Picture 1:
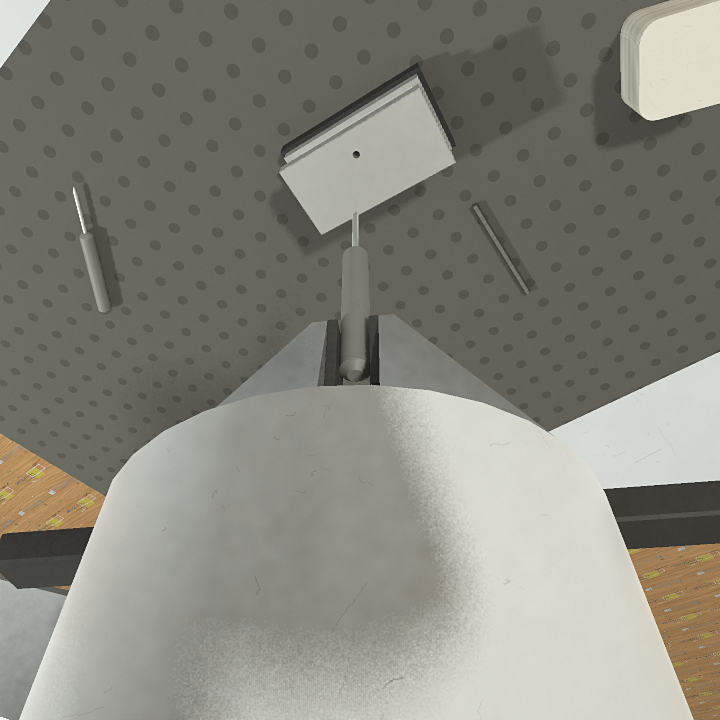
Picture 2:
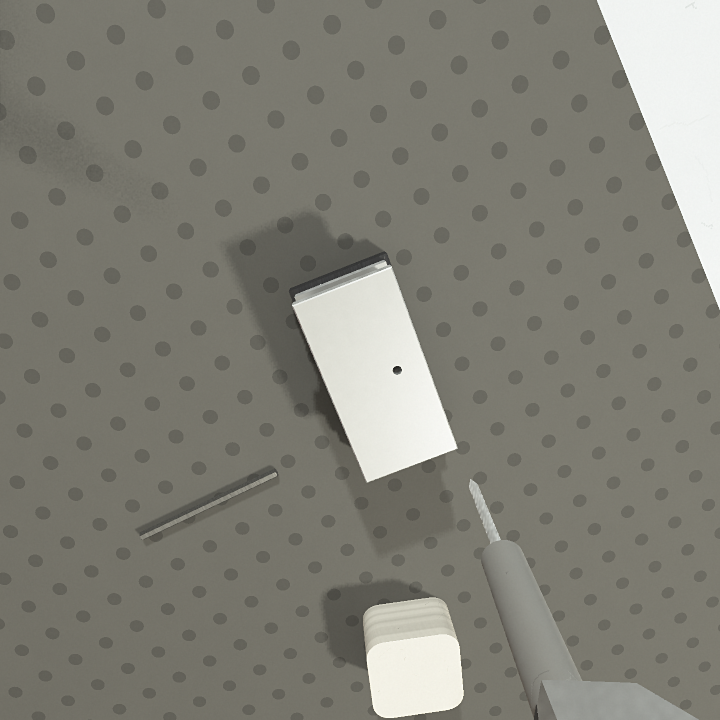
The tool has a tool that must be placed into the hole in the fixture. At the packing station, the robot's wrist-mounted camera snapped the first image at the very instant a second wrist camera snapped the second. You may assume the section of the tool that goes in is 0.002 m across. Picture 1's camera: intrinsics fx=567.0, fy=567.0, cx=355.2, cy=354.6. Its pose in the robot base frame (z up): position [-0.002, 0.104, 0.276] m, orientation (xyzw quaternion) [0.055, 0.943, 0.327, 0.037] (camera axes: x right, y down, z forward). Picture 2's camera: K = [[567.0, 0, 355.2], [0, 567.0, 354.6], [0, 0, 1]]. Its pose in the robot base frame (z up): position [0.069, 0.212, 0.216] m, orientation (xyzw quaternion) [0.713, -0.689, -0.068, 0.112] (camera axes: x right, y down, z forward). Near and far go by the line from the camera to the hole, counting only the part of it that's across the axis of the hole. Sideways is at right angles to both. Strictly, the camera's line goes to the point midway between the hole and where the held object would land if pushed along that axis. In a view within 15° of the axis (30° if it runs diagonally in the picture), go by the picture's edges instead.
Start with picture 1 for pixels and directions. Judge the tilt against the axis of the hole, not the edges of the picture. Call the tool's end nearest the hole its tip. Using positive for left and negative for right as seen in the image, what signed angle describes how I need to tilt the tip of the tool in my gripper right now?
-2°

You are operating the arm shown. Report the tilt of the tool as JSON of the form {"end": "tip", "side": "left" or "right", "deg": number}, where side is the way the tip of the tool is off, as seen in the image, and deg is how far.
{"end": "tip", "side": "left", "deg": 2}

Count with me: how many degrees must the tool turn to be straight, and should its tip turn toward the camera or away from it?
3 degrees, away from the camera.

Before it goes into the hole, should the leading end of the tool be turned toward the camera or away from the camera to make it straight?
away

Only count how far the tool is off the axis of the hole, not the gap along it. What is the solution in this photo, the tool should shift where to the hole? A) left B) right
A

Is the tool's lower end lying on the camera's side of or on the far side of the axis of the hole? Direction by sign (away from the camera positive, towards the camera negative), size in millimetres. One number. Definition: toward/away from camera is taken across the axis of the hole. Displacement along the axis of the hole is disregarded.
-7.2

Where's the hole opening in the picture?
(356,154)

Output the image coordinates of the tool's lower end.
(355,211)

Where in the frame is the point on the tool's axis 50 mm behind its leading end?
(355,305)

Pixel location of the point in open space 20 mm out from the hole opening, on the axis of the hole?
(354,171)

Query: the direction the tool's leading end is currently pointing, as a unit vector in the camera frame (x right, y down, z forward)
[0.00, -0.66, 0.75]

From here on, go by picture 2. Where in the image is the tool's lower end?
(470,479)

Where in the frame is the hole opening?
(397,370)

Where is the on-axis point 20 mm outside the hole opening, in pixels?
(405,388)

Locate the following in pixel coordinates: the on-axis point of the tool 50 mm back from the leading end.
(545,666)

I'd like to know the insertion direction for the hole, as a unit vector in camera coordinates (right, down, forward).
[-0.06, -0.25, 0.97]

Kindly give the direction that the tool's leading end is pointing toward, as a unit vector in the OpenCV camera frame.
[0.00, -0.28, 0.96]

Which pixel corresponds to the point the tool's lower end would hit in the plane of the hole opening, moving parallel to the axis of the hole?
(416,379)

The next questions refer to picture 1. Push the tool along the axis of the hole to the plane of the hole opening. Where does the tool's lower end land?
(361,137)
